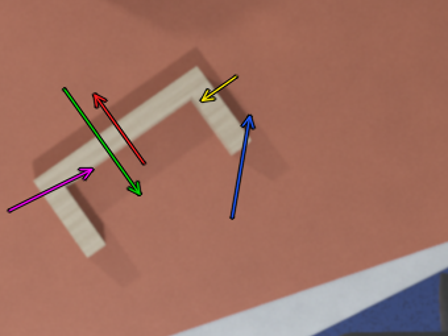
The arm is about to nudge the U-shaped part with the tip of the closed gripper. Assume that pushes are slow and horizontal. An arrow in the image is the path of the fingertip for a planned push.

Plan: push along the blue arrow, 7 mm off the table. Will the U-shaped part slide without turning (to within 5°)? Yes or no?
No
